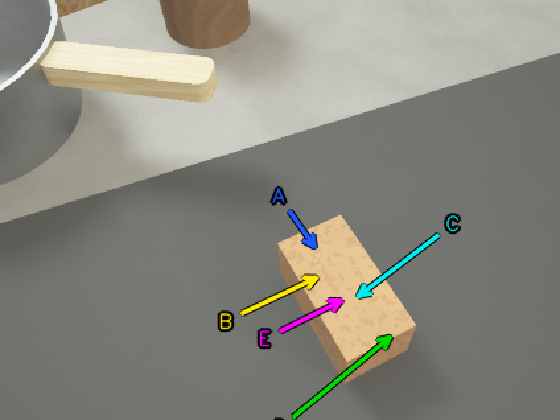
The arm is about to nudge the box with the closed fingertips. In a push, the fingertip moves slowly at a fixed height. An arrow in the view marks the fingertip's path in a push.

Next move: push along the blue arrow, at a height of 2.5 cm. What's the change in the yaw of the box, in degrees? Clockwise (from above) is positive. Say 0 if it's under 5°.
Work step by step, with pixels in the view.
The push goes from (290, 211) to (314, 246).
In the view, it goes mostly down.
The center of mass is at (342, 296). Projected to the push's height, it's at (343, 288).
The push's line passes through the center of mass.
Pushing down, through the center of mass, slides it with almost no turn.
Answer: 0
